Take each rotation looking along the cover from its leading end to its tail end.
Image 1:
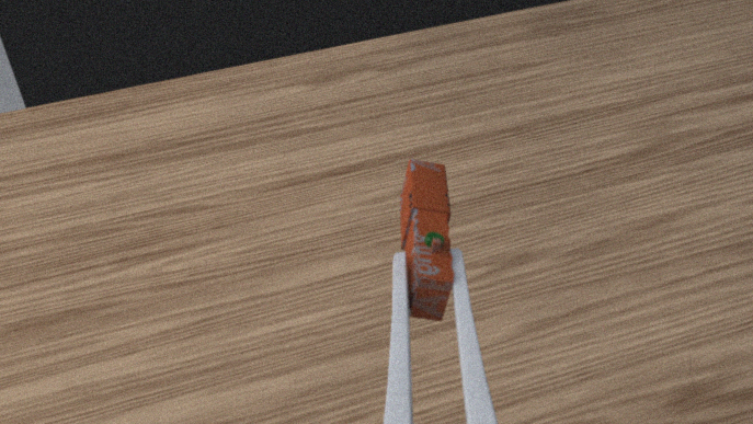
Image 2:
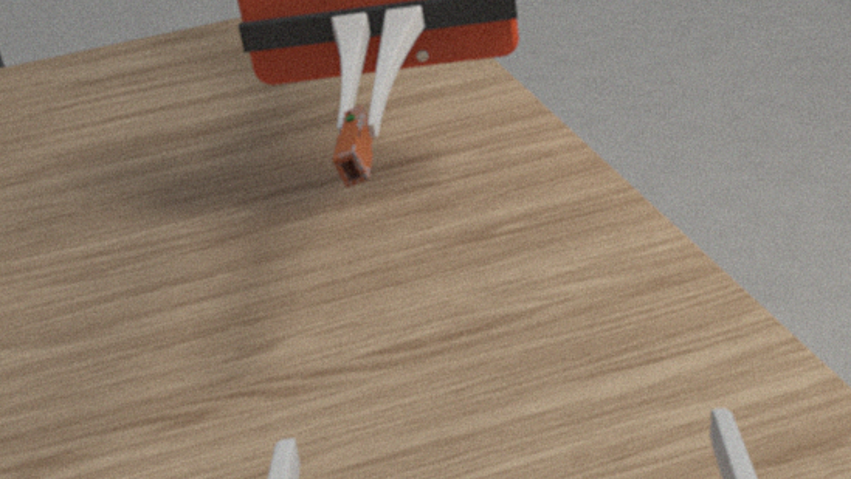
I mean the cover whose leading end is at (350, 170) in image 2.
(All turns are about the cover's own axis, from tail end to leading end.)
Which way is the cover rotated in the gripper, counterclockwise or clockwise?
Counterclockwise
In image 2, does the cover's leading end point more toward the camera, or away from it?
Toward
